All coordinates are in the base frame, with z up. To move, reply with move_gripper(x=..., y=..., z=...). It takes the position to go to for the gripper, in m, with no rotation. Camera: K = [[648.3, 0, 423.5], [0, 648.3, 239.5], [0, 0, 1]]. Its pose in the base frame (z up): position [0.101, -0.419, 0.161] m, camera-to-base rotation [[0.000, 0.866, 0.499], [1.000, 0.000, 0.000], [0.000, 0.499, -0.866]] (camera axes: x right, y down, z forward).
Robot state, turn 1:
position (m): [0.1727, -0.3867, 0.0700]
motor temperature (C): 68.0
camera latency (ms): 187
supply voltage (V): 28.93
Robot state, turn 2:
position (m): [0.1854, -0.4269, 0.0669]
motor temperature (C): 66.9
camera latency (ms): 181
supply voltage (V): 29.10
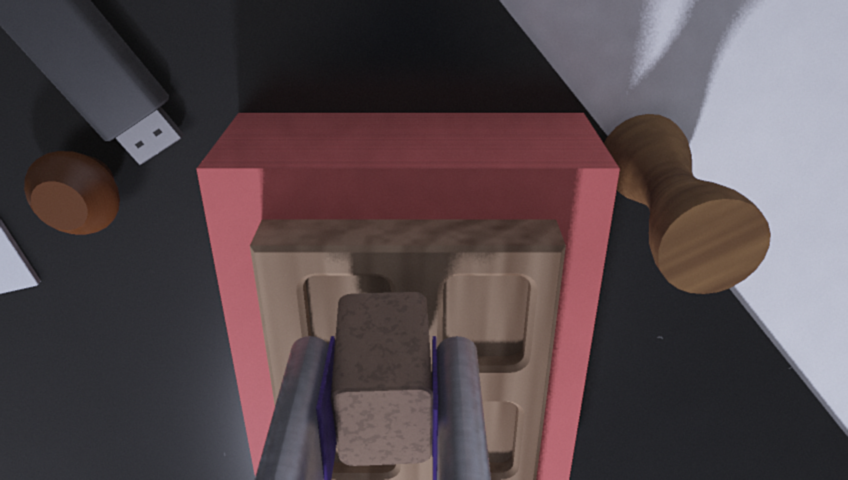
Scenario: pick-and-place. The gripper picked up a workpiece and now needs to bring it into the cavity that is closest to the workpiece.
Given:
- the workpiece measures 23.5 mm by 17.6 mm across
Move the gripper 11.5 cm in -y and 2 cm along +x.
move_gripper(x=0.2054, y=-0.5419, z=0.0669)
